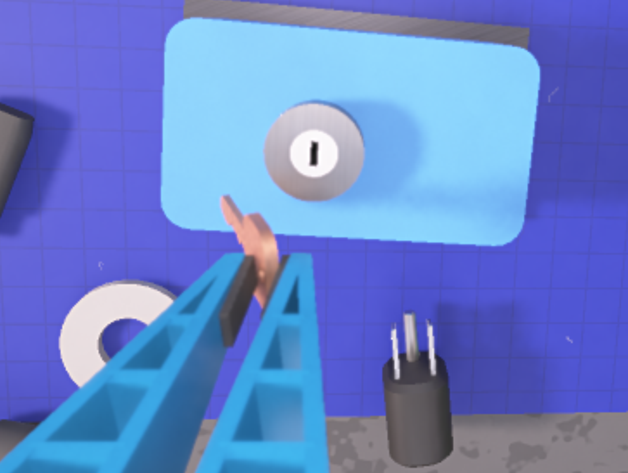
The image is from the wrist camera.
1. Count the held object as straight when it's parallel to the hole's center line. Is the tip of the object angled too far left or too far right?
Too far left
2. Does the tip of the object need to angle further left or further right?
Further right
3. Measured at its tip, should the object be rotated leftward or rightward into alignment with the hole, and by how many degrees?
Rightward, 21°
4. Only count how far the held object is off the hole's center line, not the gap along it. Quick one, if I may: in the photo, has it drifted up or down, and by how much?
Down, 12.9 mm
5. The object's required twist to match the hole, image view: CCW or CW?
CW
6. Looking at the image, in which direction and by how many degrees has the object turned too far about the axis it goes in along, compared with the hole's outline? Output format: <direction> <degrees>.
counterclockwise 7
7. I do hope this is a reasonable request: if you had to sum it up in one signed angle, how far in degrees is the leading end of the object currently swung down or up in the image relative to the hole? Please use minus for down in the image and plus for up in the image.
+6°
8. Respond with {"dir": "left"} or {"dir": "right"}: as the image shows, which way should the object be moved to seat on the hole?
{"dir": "right"}
